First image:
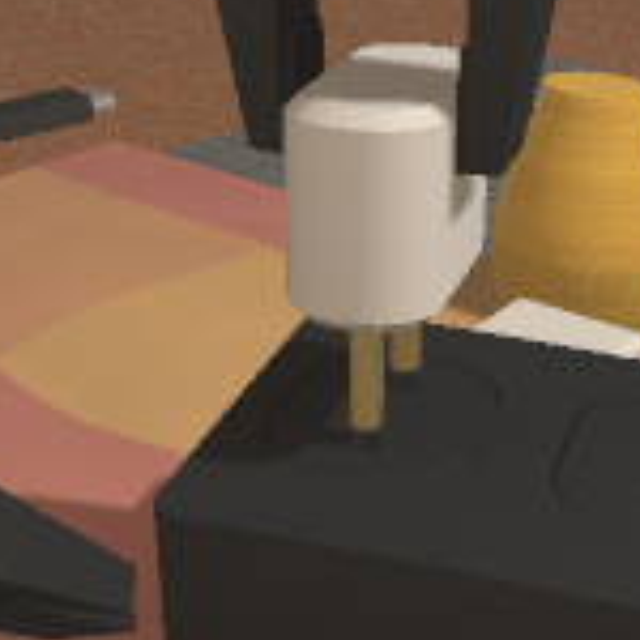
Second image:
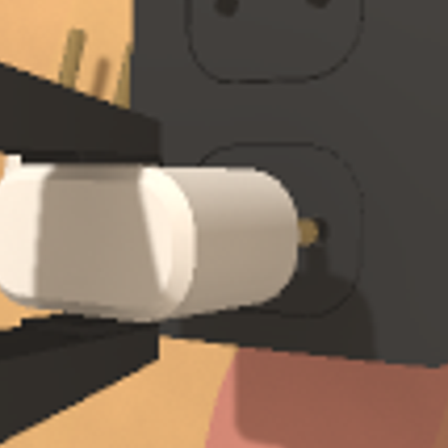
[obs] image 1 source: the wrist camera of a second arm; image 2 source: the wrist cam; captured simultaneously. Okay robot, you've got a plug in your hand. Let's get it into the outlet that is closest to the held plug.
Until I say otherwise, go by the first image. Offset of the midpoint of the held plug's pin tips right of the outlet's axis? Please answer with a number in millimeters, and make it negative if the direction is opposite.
0.1
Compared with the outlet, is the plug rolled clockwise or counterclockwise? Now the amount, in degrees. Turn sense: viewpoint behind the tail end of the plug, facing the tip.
0°
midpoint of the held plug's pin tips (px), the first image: [386, 395]
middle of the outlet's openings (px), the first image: [384, 411]
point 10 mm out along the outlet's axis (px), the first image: [386, 348]
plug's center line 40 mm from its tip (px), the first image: [392, 122]
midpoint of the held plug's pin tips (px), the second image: [259, 229]
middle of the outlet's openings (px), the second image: [268, 229]
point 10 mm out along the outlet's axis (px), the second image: [236, 231]
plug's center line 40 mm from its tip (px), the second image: [102, 239]
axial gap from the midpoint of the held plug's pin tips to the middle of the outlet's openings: 2.5 mm
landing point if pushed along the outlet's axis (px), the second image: [267, 229]
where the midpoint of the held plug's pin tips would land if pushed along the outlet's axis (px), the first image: [385, 410]
